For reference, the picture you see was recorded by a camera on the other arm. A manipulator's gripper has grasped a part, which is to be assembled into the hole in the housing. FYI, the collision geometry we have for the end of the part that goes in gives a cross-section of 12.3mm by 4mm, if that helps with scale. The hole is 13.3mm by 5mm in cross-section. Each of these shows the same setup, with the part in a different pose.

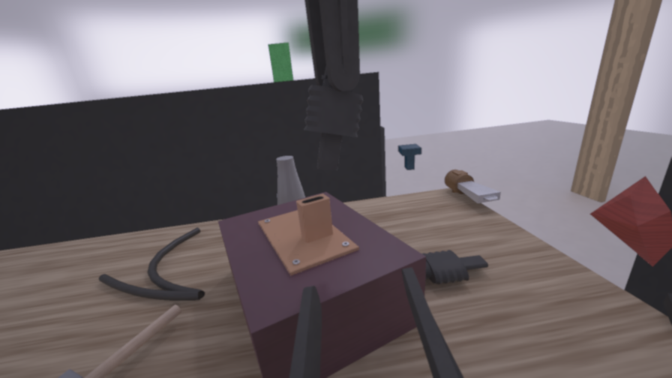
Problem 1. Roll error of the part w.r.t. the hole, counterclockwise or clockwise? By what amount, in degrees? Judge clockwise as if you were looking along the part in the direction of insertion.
0 degrees
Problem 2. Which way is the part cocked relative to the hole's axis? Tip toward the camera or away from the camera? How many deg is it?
8 degrees toward
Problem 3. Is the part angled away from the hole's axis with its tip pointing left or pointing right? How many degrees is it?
14 degrees left
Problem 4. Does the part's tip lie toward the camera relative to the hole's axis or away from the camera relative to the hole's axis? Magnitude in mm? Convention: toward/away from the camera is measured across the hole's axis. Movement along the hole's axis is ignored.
5.3 mm toward
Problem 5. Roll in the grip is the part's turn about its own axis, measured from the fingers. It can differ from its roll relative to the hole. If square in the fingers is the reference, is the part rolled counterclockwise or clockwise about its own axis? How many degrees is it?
0 degrees
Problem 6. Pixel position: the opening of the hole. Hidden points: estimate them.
[312, 199]
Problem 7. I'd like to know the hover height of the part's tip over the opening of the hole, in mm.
19.0

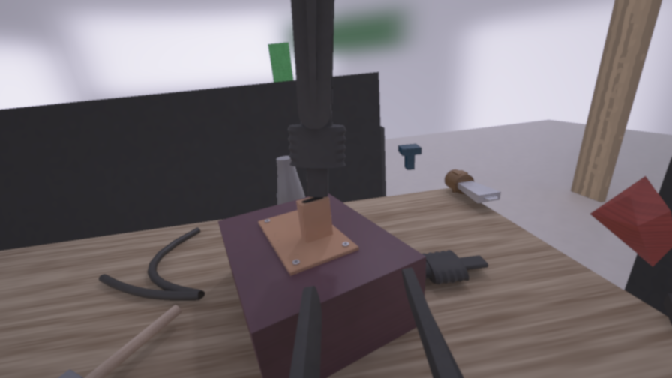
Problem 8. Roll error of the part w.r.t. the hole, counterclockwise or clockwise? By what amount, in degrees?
30 degrees clockwise
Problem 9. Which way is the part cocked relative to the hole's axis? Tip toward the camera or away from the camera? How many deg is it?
1 degree away
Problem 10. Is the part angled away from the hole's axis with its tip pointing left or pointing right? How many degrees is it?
5 degrees left
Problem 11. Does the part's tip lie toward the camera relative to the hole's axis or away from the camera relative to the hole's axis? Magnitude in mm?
2.3 mm away
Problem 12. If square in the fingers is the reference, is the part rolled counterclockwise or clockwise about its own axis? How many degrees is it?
0 degrees
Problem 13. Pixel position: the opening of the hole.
[312, 199]
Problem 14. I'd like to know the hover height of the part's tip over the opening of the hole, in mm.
1.0

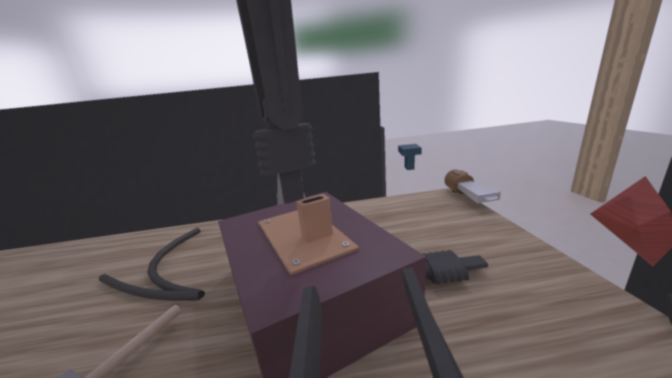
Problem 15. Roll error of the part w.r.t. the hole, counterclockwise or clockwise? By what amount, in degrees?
3 degrees counterclockwise
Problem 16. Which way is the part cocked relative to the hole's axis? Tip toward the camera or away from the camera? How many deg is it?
0 degrees
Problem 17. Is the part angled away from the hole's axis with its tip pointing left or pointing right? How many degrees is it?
0 degrees
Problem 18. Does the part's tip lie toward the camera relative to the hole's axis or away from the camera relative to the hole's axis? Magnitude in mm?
3.8 mm toward
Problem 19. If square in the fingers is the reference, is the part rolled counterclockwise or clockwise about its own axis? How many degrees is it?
0 degrees
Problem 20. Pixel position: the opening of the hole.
[312, 199]
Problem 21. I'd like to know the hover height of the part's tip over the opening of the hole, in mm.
2.7

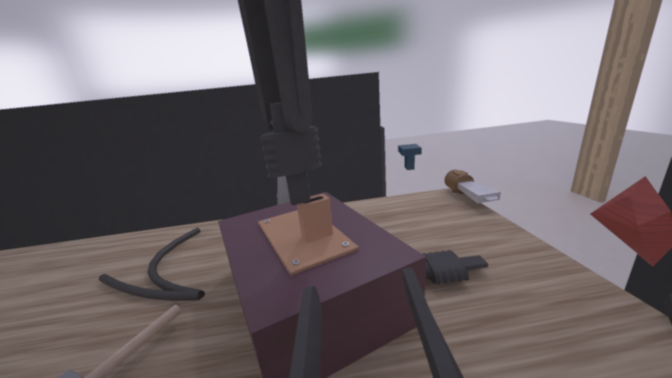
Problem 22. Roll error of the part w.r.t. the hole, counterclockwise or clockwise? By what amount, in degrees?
1 degree counterclockwise
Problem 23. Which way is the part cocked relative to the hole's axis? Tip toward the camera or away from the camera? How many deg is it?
0 degrees
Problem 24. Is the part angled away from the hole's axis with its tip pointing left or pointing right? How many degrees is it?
0 degrees
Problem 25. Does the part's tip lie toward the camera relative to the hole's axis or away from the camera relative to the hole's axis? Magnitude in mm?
2.5 mm toward
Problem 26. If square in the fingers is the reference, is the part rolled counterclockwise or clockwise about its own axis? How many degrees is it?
23 degrees clockwise
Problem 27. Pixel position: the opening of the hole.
[312, 199]
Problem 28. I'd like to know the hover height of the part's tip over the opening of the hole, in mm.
0.5

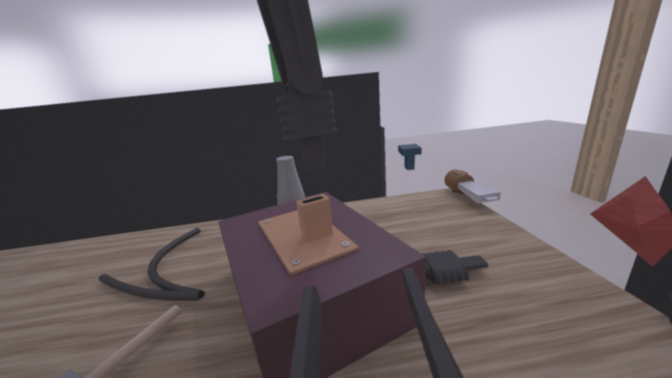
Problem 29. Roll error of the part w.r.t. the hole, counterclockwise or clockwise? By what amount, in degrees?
1 degree counterclockwise
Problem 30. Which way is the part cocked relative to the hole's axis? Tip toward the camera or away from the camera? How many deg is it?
3 degrees toward
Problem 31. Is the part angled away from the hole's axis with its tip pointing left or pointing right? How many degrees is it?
1 degree right
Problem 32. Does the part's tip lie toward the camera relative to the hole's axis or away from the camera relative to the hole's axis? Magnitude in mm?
1.6 mm away
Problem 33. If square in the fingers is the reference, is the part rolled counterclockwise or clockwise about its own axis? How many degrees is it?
3 degrees counterclockwise
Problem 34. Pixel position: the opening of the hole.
[312, 199]
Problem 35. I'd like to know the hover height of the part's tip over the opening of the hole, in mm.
18.0

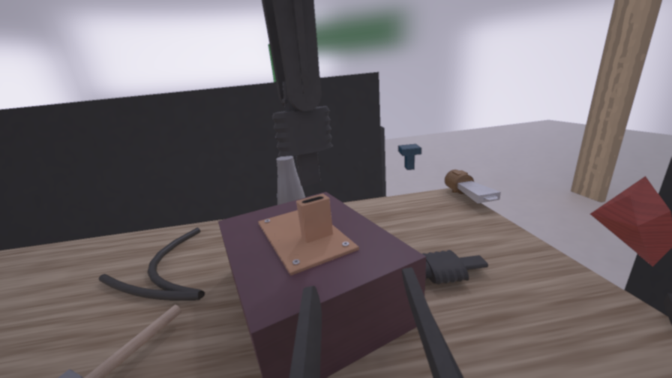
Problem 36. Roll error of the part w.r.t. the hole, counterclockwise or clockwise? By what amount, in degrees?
0 degrees
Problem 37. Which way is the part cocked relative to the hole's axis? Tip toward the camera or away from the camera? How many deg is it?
0 degrees
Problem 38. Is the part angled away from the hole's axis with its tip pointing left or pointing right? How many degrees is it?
0 degrees
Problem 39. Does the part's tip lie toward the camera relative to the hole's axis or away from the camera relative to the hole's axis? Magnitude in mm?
0.0 mm
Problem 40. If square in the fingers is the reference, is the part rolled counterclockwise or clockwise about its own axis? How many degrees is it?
0 degrees
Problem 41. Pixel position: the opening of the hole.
[312, 199]
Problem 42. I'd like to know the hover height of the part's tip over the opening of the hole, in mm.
10.1

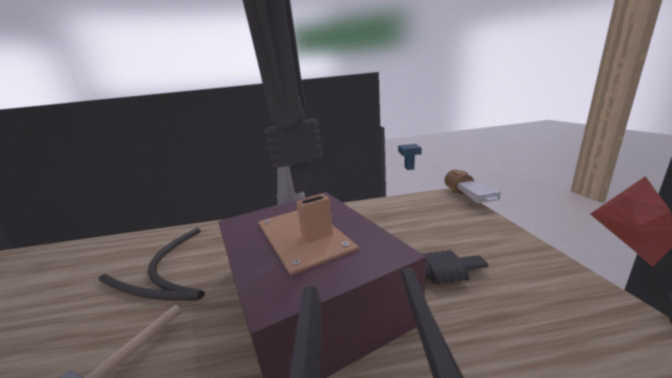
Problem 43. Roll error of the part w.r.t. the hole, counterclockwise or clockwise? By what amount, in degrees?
1 degree clockwise
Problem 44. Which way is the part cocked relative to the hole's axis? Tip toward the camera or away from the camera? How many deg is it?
0 degrees
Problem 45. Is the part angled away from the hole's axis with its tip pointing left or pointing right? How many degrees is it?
3 degrees right
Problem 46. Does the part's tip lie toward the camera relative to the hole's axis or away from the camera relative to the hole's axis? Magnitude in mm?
11.7 mm away
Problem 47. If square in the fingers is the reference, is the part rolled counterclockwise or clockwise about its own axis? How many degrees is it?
30 degrees counterclockwise
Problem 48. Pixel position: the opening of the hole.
[312, 199]
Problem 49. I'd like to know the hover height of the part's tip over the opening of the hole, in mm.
2.3

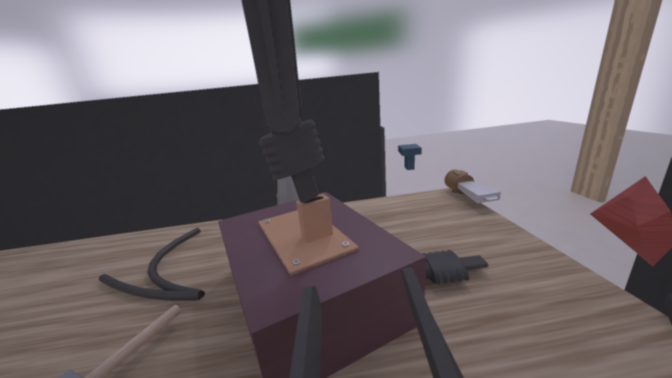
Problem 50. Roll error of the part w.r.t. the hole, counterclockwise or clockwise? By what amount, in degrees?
5 degrees counterclockwise
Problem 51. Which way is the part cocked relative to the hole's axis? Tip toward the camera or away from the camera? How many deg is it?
3 degrees away
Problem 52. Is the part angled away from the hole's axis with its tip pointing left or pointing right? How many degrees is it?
10 degrees right
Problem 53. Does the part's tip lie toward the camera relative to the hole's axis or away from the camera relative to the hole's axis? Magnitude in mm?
3.5 mm toward
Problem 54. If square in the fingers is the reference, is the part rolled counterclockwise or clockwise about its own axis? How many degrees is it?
30 degrees counterclockwise
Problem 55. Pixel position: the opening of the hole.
[312, 199]
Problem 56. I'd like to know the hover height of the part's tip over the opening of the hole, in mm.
2.6
